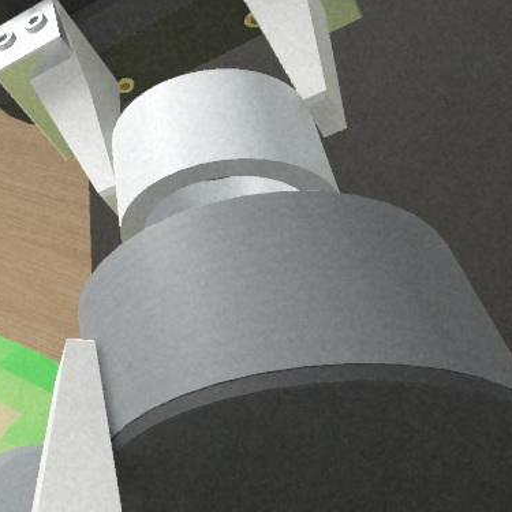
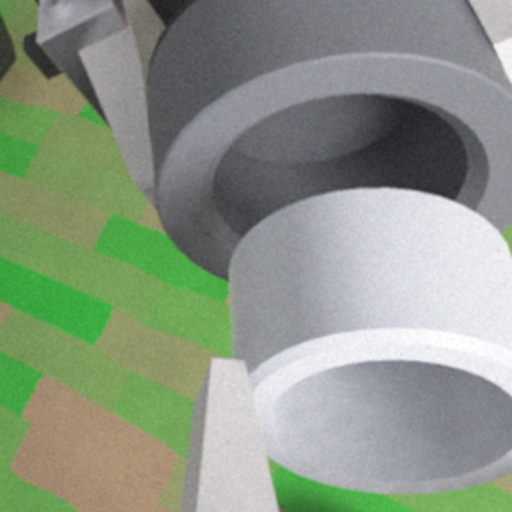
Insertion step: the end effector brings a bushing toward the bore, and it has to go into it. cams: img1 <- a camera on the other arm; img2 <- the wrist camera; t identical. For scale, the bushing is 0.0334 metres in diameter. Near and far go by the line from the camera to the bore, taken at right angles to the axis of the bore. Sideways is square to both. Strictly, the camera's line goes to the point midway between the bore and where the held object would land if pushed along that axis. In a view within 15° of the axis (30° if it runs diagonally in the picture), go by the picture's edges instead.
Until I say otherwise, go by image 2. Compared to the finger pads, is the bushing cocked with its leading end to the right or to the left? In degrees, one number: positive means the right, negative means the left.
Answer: +7

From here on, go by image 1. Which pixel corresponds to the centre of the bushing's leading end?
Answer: (228, 227)

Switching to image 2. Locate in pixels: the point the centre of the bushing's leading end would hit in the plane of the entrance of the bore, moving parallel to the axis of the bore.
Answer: (339, 193)

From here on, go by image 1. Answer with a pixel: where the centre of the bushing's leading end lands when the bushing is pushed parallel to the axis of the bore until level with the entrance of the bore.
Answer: (253, 306)

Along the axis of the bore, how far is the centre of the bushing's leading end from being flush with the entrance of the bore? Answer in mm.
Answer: 15 mm

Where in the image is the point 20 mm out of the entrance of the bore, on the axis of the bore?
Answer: (221, 203)

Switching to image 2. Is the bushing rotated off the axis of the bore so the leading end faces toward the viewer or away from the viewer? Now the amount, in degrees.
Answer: away, 3 deg

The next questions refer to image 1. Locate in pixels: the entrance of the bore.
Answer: (254, 306)

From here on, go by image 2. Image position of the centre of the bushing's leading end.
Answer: (363, 278)

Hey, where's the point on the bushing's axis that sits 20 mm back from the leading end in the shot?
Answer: (391, 419)

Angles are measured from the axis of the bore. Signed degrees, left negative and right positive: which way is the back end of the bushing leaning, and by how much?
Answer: -4°

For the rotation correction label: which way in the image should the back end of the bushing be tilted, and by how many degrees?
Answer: Right, 4°

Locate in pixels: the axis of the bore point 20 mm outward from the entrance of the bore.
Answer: (371, 312)

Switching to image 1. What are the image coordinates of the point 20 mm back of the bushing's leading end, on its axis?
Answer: (208, 137)

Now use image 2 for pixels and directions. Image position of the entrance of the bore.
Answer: (338, 193)
